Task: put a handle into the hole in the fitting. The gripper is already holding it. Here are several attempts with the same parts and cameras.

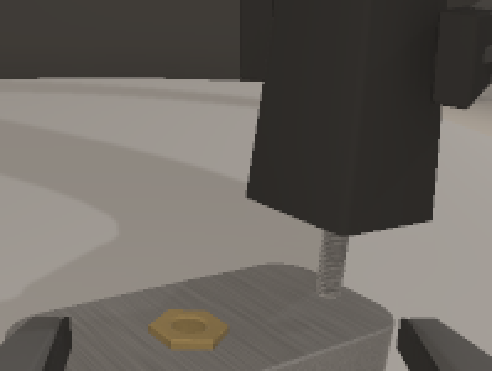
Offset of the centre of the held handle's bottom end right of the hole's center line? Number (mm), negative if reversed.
29.1
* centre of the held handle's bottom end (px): (327, 293)
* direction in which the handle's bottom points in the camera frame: [-0.06, 0.90, 0.44]

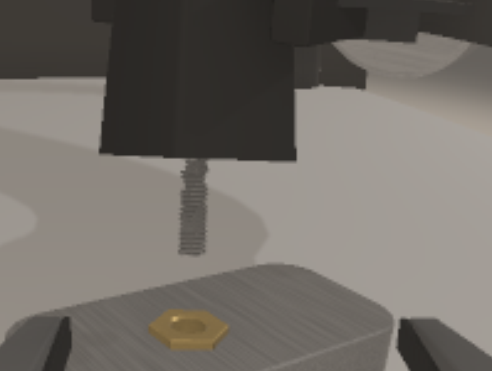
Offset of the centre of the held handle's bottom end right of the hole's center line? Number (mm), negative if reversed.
-0.3
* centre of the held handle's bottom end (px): (191, 254)
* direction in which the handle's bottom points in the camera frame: [-0.04, 0.97, 0.25]

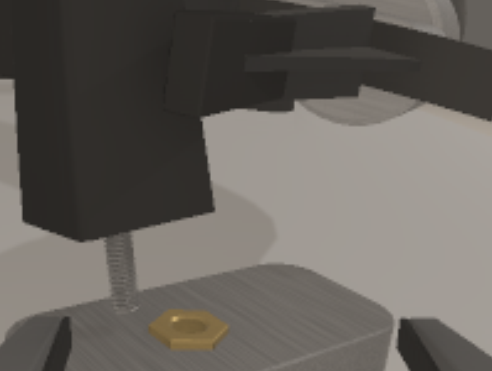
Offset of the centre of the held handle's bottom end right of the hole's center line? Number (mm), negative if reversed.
-13.4
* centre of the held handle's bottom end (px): (126, 308)
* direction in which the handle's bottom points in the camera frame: [0.08, 0.93, 0.36]

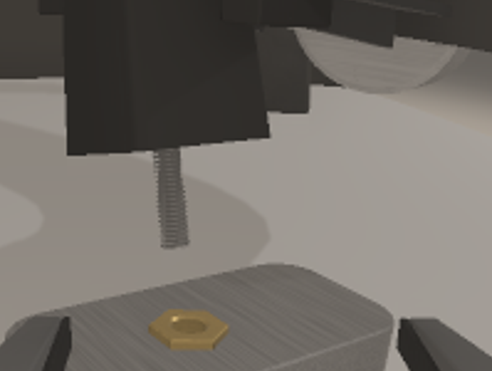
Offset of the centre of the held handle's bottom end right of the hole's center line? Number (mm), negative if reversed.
-3.6
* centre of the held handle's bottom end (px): (175, 246)
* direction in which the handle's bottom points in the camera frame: [0.09, 0.95, 0.28]

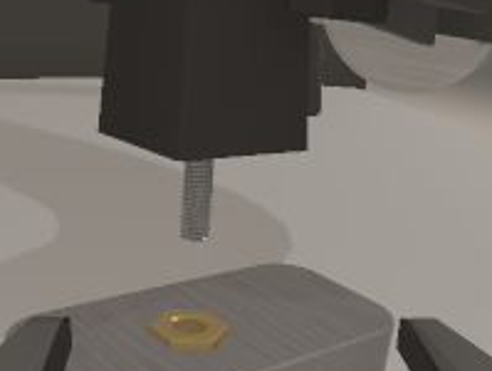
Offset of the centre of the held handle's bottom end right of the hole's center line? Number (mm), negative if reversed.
0.0
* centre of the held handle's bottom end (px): (194, 237)
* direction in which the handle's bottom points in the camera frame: [-0.06, 0.89, 0.44]

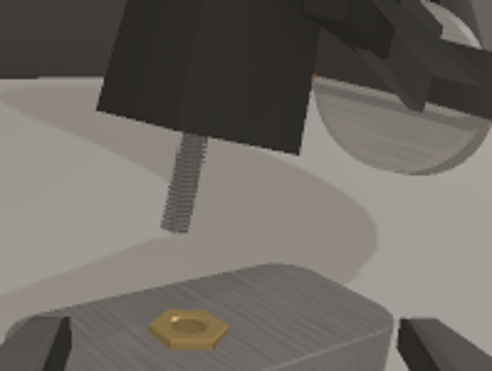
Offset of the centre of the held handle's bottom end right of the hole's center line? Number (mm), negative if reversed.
-4.1
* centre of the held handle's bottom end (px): (173, 231)
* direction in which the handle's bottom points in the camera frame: [-0.22, 0.93, 0.30]

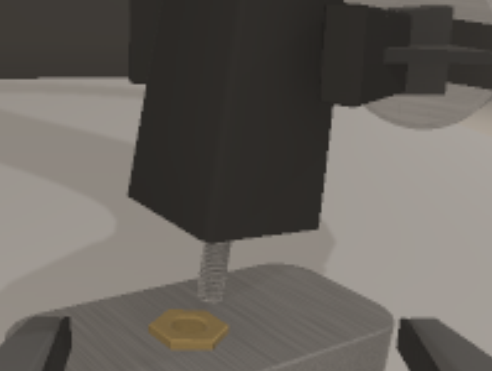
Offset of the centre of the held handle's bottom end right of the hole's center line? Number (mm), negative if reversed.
3.9
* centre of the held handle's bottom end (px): (209, 297)
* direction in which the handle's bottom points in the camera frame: [-0.12, 0.88, 0.46]

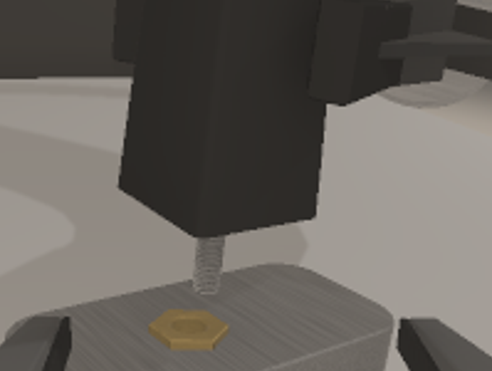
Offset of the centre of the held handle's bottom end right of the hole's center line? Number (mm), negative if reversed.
2.9
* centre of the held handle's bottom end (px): (205, 288)
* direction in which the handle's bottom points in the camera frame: [-0.10, 0.86, 0.51]
